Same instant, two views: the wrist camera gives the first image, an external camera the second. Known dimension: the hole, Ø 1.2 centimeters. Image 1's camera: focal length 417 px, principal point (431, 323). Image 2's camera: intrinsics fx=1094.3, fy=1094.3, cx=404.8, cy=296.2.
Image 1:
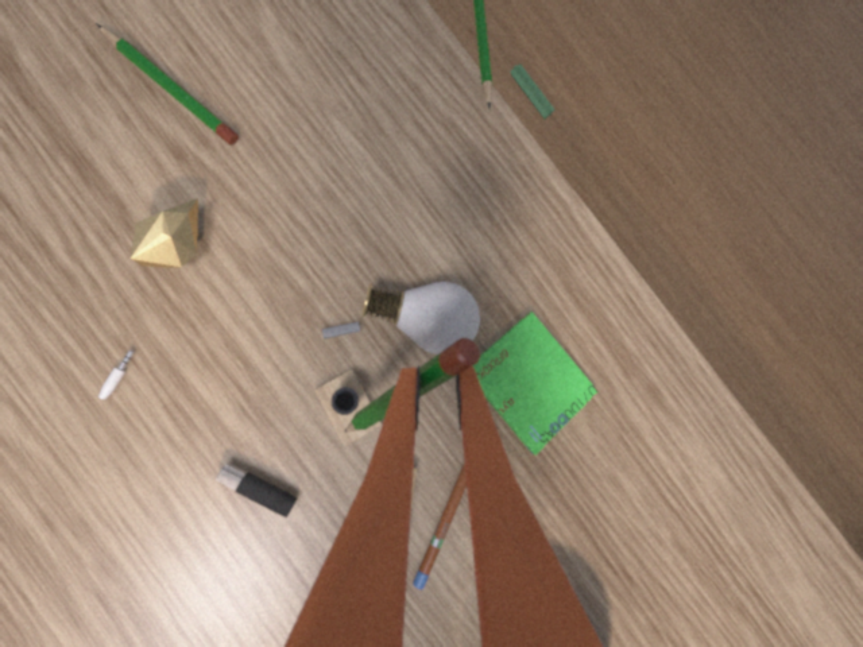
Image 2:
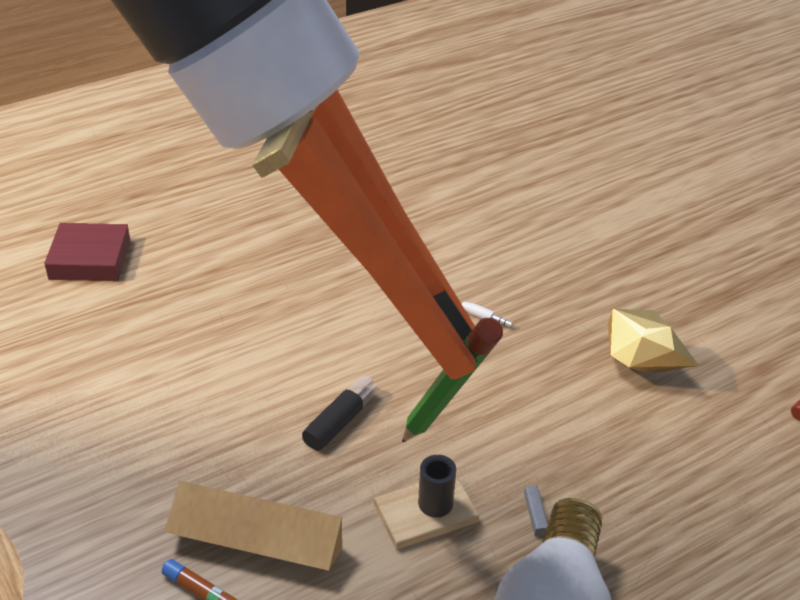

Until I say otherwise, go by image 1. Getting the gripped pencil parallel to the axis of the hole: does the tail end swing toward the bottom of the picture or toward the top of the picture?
Down

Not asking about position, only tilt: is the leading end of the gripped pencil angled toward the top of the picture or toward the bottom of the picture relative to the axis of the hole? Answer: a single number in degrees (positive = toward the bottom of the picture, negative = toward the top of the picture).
16

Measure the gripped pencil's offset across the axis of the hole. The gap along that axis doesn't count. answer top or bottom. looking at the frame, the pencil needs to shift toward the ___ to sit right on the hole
top

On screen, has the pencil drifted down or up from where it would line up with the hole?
Down

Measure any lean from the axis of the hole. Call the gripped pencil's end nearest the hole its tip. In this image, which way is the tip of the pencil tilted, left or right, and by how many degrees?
Left, 19 degrees

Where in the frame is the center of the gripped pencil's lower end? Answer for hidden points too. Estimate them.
(345, 431)

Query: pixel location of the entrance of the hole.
(345, 401)

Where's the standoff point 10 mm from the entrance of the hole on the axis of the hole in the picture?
(345, 401)

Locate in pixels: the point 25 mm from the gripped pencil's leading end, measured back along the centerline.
(360, 421)

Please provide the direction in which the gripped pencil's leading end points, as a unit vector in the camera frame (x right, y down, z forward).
[-0.49, 0.42, 0.77]

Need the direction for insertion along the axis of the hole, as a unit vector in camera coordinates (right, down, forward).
[-0.20, 0.18, 0.96]

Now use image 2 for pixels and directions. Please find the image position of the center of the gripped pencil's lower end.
(403, 441)

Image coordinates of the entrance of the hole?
(438, 468)

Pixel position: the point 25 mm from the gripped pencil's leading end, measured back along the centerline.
(416, 424)

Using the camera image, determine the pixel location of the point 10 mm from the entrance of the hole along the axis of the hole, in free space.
(439, 455)

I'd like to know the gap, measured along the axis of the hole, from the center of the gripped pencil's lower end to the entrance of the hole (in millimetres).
18.9

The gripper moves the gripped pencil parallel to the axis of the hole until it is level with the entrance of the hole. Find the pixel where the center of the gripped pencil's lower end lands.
(402, 466)

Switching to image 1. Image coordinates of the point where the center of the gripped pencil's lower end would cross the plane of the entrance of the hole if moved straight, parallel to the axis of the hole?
(345, 429)

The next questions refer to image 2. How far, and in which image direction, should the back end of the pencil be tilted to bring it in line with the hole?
14° to the left

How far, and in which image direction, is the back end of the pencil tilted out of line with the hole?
14° to the right

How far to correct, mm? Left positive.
-18.3 mm

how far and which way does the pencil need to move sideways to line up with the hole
18.3 mm right
